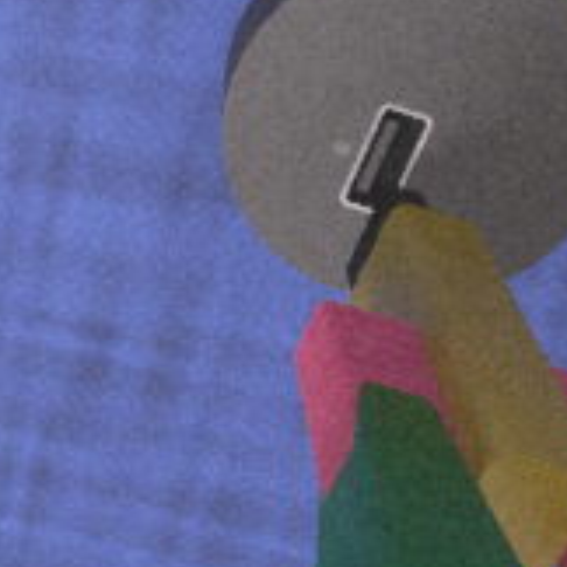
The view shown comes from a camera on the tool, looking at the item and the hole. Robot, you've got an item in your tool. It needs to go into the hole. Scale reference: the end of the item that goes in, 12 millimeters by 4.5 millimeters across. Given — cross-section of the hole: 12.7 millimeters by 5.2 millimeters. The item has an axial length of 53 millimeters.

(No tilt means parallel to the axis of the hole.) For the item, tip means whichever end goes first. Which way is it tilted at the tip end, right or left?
left
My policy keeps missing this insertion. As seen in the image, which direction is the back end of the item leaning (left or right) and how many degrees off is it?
Right, 4 degrees
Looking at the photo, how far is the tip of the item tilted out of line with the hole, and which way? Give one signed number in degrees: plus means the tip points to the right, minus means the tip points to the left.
-4°
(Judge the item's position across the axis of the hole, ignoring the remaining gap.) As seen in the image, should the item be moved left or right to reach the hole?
Right
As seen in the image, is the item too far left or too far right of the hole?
Too far left
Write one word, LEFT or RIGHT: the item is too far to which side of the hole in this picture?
LEFT
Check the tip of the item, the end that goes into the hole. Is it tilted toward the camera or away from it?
Toward the camera
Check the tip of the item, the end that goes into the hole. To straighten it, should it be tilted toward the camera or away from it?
Away from it
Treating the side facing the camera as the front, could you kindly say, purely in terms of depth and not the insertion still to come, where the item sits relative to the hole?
Behind it
